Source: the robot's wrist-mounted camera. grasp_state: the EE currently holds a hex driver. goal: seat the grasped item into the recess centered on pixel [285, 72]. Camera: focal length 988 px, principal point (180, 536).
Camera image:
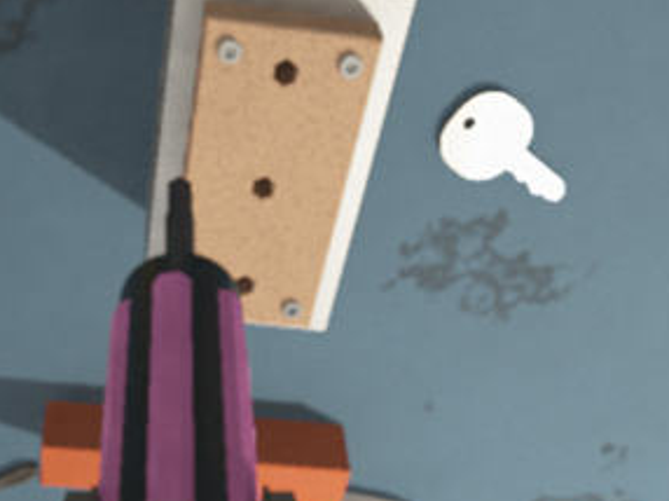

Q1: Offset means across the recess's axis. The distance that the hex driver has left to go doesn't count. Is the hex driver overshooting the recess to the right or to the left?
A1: left
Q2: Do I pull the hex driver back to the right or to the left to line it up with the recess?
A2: right
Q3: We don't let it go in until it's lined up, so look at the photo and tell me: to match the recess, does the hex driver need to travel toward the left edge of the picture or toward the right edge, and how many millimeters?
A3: Toward the right edge, 21 mm
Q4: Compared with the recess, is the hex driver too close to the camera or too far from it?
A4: Too far
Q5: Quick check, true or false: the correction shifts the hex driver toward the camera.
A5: True
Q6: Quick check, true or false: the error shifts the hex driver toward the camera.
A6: False
